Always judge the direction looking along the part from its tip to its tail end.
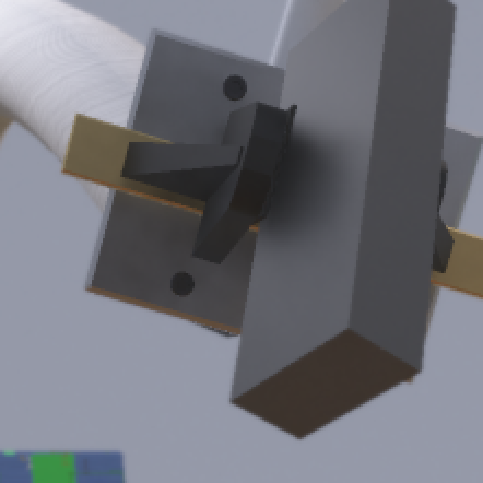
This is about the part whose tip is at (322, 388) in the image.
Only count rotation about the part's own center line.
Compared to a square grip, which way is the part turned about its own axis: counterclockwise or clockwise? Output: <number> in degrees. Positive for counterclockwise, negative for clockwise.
-24
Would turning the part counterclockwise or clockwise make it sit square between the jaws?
counterclockwise
